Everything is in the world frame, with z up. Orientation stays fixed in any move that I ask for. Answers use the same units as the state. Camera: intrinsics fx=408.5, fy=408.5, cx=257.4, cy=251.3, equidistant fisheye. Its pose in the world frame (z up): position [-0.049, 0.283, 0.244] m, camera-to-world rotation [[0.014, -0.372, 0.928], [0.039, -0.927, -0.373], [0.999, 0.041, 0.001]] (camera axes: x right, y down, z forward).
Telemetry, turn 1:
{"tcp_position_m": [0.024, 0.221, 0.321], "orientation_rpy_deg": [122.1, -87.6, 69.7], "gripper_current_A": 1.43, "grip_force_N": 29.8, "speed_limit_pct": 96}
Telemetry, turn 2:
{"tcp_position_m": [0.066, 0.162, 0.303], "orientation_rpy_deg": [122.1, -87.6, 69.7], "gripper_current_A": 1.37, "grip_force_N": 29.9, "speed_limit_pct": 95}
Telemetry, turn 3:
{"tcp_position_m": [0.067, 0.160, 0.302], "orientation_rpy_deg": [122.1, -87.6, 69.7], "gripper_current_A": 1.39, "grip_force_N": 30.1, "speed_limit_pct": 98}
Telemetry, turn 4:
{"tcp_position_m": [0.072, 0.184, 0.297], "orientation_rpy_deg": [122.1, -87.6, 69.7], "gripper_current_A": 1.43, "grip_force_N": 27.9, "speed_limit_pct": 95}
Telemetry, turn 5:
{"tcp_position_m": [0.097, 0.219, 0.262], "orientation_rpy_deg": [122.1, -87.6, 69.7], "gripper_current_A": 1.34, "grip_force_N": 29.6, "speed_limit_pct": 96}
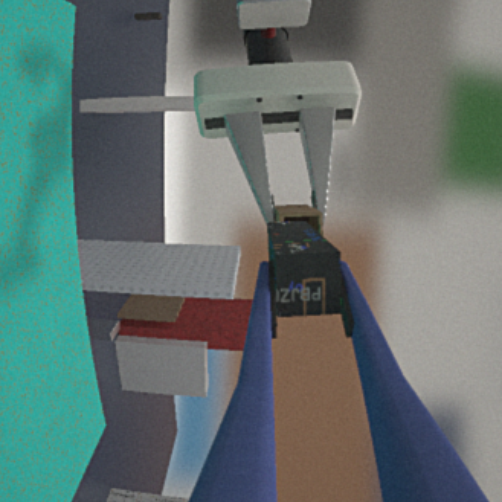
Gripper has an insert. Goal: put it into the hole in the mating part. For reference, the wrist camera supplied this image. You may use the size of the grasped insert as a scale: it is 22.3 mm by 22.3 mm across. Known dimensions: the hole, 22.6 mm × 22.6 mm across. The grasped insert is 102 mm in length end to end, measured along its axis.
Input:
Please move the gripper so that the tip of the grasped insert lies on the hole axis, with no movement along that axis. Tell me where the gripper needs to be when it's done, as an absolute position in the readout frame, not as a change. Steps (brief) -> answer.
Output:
Now at [0.097, 0.219, 0.262]
Move by [0.000, 0.001, 0.011]
x: 0.097 + 0.000 = 0.097
y: 0.219 + 0.001 = 0.220
z: 0.262 + 0.011 = 0.273
Answer: [0.097, 0.220, 0.273]

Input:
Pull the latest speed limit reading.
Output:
96%

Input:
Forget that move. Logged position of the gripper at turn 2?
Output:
[0.066, 0.162, 0.303]

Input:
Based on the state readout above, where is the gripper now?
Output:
[0.097, 0.219, 0.262]
